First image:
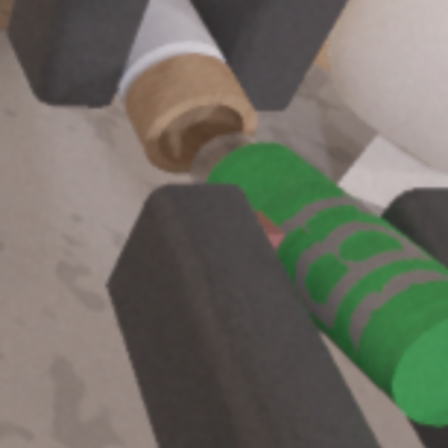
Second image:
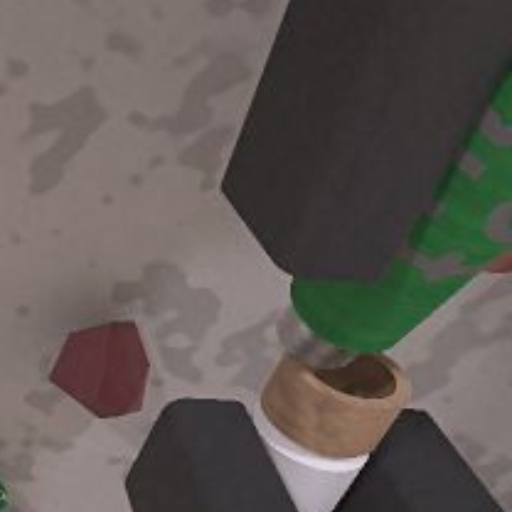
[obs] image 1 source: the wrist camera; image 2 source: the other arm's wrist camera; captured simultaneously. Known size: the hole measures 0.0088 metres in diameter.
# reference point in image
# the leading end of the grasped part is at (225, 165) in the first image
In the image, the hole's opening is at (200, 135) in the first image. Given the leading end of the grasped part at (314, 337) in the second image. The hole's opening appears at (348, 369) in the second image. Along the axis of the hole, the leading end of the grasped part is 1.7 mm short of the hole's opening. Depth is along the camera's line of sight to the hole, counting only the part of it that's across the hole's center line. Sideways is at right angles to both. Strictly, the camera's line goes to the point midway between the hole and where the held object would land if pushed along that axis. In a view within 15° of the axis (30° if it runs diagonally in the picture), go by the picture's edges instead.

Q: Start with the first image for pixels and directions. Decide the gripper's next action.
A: Tilt the grasped part's back end 12 degrees left and 14 degrees away from the camera, pivoting on its tip. Shift the grasped part 1 mm left and 4 mm towards the camera. Then guide it straight in.
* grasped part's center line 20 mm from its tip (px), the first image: (335, 260)
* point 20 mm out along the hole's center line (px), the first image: (278, 281)
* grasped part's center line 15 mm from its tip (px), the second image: (408, 246)
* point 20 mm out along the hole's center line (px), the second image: (456, 195)
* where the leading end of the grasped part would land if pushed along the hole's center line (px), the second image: (306, 350)
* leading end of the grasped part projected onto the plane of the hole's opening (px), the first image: (219, 154)
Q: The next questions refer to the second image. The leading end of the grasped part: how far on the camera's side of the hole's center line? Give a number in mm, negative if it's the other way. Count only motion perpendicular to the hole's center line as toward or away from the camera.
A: 0
